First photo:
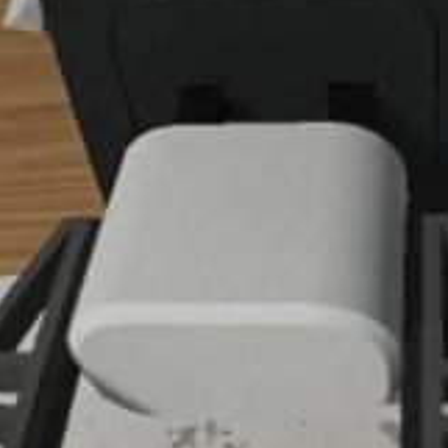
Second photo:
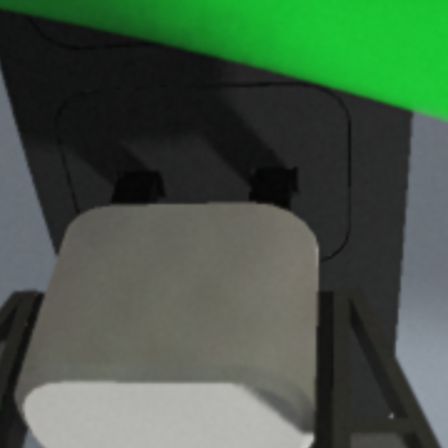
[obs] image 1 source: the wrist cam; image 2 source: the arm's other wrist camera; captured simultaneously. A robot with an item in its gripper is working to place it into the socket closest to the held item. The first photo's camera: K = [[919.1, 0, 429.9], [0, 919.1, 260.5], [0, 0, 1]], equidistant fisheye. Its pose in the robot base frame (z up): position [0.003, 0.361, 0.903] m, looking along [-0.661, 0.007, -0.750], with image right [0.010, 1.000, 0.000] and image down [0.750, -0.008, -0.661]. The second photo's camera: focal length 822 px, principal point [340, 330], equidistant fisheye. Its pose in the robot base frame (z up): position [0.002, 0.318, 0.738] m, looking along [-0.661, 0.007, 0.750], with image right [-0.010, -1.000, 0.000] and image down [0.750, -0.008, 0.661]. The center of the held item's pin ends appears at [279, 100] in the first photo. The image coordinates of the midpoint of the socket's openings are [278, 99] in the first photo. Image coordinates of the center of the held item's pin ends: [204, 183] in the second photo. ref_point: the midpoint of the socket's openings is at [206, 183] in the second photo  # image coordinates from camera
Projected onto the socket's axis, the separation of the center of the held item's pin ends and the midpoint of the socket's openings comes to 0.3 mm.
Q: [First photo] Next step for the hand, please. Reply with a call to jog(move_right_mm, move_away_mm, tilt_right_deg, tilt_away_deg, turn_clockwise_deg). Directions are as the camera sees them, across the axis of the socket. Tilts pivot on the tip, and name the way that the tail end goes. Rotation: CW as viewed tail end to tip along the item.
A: jog(-0.2, 0.0, -1, 0, 0)
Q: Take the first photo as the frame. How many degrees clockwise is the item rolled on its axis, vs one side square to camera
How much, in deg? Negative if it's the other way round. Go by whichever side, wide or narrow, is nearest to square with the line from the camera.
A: -15
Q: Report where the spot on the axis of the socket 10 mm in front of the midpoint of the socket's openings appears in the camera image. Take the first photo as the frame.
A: [268, 144]
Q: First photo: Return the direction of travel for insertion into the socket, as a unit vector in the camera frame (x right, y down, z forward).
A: [0.01, -0.75, 0.66]
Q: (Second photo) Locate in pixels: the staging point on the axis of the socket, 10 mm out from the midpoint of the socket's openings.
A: [199, 223]
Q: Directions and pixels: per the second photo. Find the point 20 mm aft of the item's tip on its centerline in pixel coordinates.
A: [188, 270]
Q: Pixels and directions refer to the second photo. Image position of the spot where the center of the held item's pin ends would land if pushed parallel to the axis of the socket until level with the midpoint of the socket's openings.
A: [204, 182]
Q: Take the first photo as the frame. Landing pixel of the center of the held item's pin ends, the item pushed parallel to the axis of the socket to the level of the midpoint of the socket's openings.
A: [279, 99]
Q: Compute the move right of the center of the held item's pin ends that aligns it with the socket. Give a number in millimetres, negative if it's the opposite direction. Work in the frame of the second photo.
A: 0.2
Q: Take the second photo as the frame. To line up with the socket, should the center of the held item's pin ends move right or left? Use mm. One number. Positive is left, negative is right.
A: -0.2
